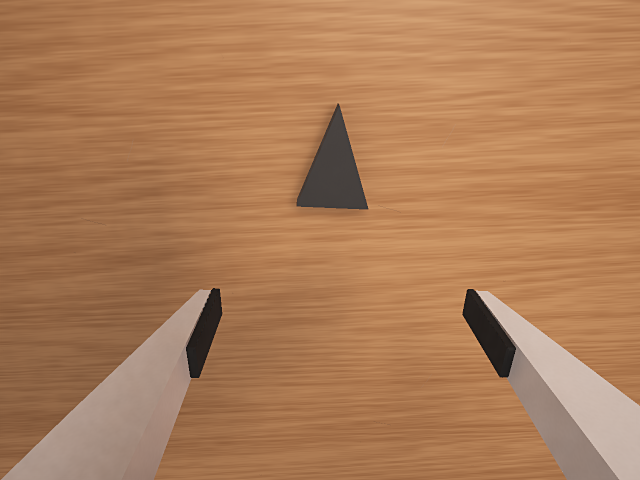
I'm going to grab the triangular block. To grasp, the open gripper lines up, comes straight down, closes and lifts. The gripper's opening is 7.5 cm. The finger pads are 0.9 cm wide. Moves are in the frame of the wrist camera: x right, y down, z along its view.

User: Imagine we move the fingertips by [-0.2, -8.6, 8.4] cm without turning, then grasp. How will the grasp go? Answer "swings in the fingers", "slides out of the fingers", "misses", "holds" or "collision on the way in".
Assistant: holds

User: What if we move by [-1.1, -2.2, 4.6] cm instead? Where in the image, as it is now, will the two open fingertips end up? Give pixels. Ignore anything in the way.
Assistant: [222, 232] and [398, 233]

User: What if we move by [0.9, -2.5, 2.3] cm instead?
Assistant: [262, 223] and [466, 225]
